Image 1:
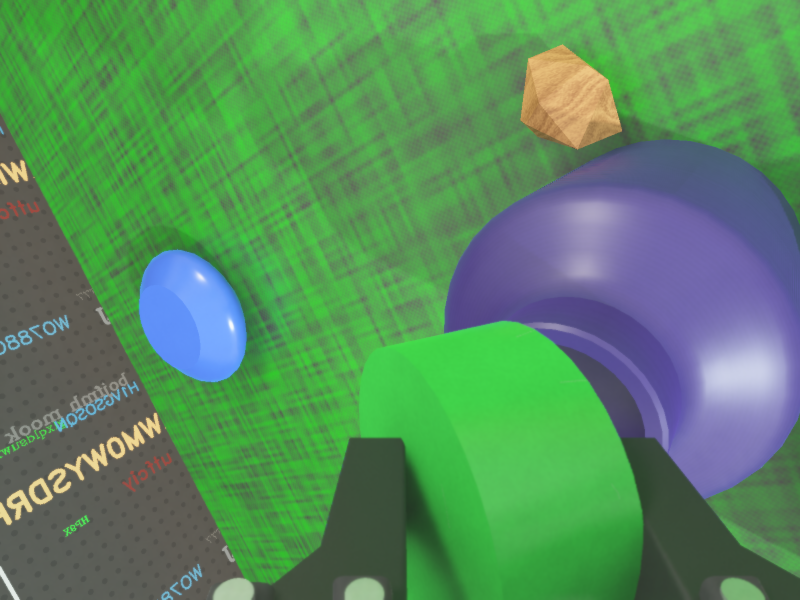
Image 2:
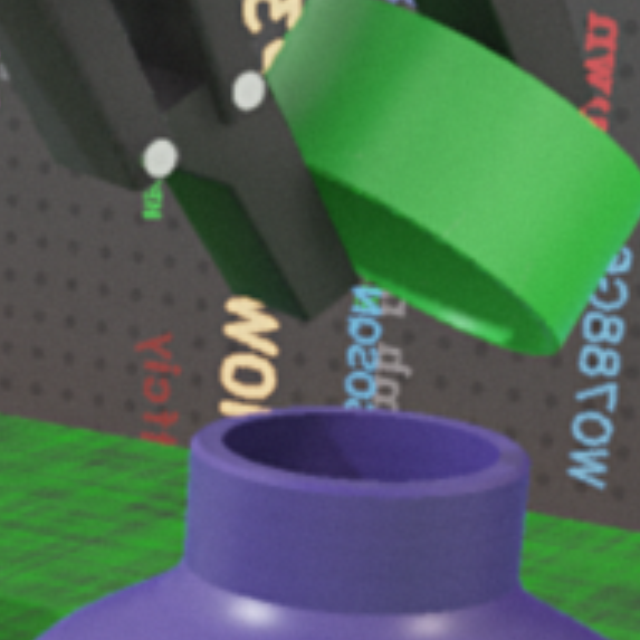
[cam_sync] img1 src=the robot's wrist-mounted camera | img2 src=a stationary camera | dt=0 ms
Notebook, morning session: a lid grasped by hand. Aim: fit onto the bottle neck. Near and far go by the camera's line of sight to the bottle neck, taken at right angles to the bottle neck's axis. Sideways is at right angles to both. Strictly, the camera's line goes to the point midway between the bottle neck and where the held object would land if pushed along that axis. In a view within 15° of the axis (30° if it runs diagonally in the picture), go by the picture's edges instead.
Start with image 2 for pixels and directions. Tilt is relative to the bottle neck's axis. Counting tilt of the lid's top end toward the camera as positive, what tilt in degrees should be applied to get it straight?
22°

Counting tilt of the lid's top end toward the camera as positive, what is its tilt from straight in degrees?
-22°

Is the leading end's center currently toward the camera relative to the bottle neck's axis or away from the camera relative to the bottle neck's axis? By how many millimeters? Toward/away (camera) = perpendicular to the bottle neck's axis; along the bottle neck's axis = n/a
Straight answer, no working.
toward, 12 mm

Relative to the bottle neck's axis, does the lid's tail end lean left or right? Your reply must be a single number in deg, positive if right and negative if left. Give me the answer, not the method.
27

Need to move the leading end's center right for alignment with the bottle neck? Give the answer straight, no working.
no

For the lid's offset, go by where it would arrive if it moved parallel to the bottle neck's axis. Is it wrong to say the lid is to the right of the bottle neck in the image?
No
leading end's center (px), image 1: (532,468)
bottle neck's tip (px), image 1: (553,422)
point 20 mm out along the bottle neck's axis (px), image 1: (522,469)
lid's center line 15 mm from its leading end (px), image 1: (460,491)
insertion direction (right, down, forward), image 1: [0.53, -0.34, 0.78]
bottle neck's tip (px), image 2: (360,445)
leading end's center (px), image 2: (386,251)
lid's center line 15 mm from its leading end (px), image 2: (443,158)
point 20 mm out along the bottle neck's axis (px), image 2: (371,311)
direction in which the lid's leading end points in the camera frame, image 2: [-0.52, 0.85, 0.07]
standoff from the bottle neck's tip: 31 mm
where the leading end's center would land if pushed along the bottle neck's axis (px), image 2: (369,465)
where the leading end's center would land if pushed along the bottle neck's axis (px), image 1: (580,391)

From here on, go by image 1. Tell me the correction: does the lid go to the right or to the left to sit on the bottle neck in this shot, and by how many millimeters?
To the left, 1 millimeter
